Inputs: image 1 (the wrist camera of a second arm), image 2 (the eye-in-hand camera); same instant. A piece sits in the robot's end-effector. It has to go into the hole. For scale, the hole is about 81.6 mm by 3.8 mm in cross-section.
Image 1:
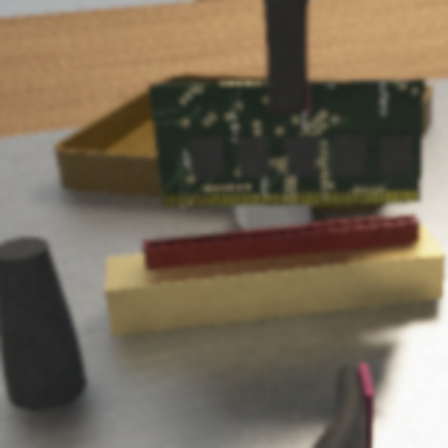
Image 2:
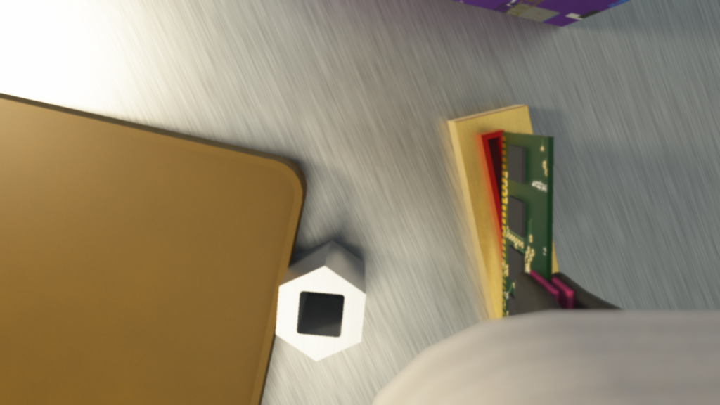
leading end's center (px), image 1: x=291, y=204
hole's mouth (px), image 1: x=283, y=230
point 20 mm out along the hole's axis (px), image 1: x=279, y=168
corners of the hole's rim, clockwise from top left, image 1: x=148, y=241, x=411, y=215, x=414, y=220, x=148, y=246
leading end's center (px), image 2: x=504, y=265
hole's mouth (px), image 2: x=519, y=267
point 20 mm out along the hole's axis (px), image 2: x=537, y=285
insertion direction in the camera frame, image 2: [0.00, -0.15, 0.99]
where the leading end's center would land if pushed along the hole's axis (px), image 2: x=500, y=260
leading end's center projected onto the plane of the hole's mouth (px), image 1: x=292, y=222

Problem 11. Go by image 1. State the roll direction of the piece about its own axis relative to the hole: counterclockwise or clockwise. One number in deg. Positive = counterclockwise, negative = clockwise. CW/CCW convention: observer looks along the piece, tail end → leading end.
-11

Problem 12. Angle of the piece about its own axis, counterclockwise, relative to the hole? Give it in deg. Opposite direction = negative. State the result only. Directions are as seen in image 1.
-11

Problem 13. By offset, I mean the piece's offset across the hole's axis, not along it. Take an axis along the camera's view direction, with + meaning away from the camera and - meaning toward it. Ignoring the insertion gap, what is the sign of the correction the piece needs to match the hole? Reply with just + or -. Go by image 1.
-

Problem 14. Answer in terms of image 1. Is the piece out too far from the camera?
Yes

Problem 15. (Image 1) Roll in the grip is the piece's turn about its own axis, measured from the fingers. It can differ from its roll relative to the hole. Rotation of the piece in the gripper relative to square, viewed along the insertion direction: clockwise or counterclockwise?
Counterclockwise

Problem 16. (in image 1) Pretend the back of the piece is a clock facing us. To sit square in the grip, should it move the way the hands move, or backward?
It should move the way the hands move, 2°.

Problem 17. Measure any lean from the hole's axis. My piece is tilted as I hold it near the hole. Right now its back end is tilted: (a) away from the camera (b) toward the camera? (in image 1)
b

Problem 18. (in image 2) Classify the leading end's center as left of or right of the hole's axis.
left

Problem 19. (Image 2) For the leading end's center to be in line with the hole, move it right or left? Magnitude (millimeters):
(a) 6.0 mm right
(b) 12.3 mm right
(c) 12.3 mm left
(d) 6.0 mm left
a

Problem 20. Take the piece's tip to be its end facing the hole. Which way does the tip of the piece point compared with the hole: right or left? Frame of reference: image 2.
Left
